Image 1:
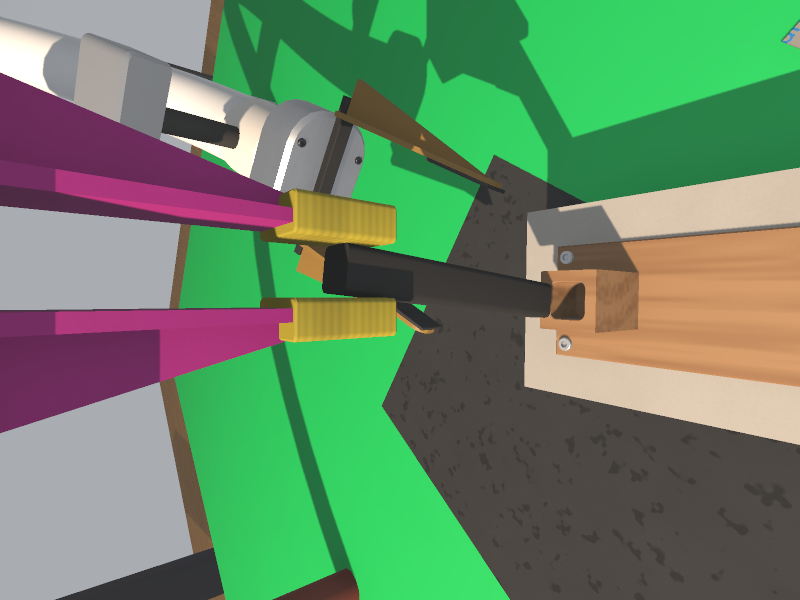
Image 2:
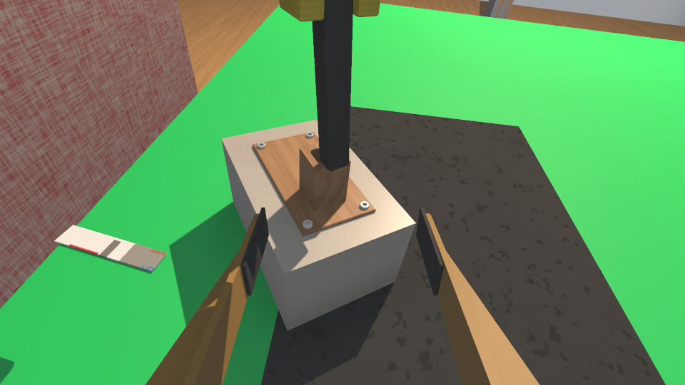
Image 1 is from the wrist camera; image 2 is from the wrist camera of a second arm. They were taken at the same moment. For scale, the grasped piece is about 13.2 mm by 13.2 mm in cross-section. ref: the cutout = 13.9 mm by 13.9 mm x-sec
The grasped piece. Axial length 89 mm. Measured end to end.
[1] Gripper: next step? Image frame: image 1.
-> Tilt the grasped piece's back end 5° down in the image, pivoting on its tip. Move the grasped piece 11.2 mm closer to the camera. Then slide it straight in.
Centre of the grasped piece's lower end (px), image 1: (535, 300)
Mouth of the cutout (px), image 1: (566, 300)
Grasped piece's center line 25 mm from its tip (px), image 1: (493, 293)
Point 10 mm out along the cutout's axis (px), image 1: (551, 300)
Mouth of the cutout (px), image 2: (324, 154)
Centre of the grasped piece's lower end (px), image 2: (334, 161)
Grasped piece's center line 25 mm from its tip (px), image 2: (333, 123)
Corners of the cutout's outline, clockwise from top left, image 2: (309, 150), (330, 145), (340, 158), (319, 164)
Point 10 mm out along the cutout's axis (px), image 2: (325, 140)
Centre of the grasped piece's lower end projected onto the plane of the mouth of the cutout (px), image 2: (333, 165)
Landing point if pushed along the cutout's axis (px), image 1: (540, 300)
